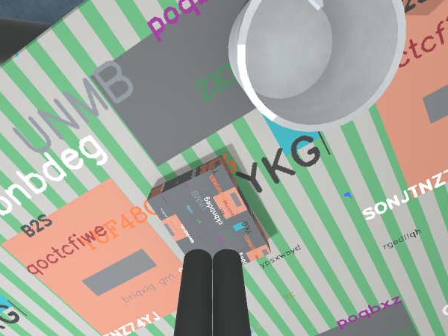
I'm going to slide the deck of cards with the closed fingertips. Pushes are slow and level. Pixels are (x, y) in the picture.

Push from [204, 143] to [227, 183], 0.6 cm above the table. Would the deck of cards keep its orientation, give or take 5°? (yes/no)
no
